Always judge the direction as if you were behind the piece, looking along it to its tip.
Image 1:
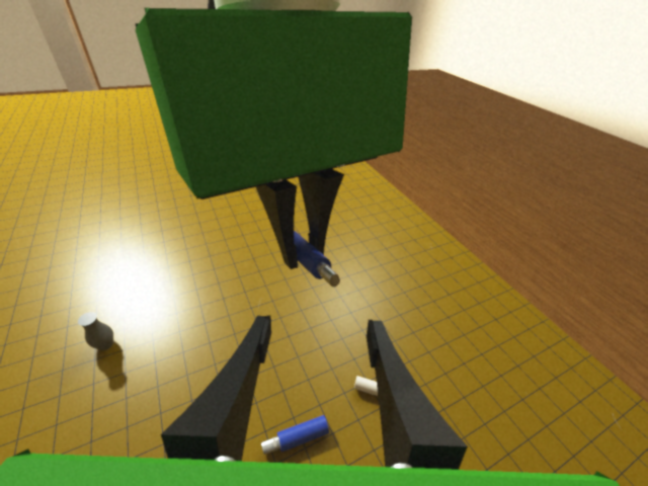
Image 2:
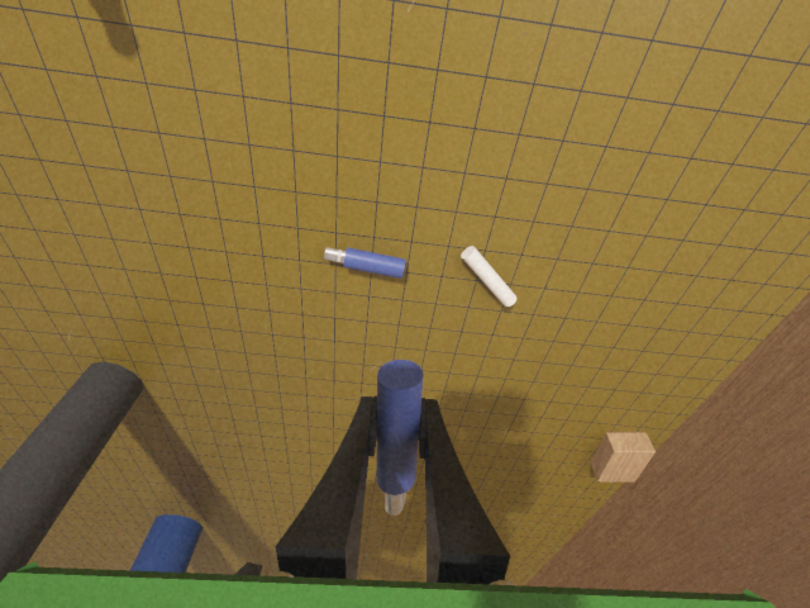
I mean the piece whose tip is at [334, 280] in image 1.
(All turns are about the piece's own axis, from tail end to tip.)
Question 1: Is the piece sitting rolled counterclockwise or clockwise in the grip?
Clockwise
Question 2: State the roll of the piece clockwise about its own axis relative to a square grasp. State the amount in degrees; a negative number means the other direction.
15.6
